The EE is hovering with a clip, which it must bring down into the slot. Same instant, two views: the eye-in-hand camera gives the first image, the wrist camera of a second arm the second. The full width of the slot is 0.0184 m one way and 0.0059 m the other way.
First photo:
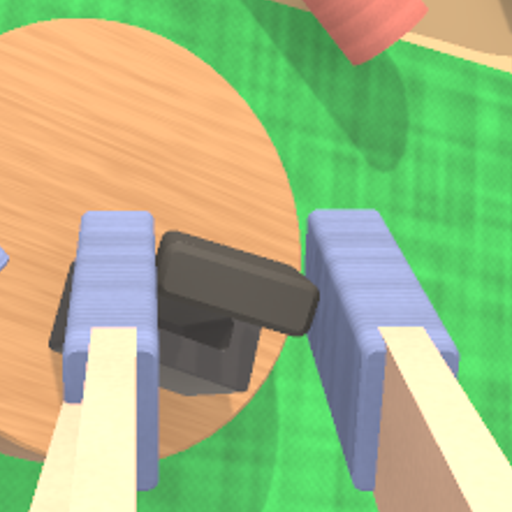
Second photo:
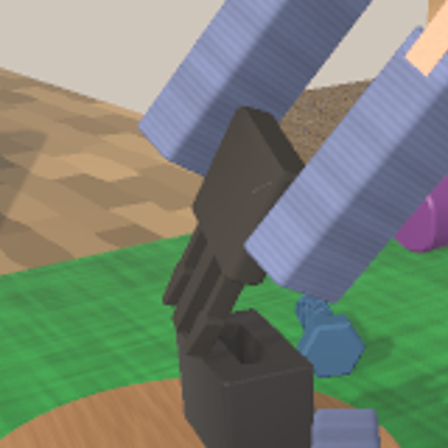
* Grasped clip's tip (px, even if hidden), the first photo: (216, 257)
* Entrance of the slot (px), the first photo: (184, 318)
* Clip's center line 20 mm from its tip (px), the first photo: (226, 272)
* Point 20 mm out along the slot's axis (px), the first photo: (247, 305)
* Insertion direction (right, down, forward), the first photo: [-0.41, 0.18, 0.89]
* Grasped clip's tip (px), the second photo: (183, 327)
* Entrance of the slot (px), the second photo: (240, 342)
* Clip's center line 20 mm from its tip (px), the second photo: (228, 237)
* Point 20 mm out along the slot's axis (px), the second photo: (233, 237)
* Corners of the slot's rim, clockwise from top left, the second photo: (209, 327), (238, 321), (274, 358), (243, 365)
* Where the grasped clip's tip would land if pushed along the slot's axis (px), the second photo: (186, 351)
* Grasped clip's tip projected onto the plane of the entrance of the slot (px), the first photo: (202, 261)

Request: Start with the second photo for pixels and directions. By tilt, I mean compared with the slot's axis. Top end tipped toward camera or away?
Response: toward

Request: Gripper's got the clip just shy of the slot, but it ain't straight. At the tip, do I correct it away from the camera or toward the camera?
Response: Toward

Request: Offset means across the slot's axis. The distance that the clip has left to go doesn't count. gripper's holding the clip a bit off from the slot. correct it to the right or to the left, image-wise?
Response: to the right

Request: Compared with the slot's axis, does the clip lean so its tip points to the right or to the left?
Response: Left

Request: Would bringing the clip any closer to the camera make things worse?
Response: Yes

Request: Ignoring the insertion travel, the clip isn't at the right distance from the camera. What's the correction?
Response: Move it farther from the camera.

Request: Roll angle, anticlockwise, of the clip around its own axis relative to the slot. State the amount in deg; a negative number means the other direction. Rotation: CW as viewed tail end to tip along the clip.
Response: 2

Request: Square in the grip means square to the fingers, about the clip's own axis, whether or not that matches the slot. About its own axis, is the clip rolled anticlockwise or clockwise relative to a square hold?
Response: Clockwise
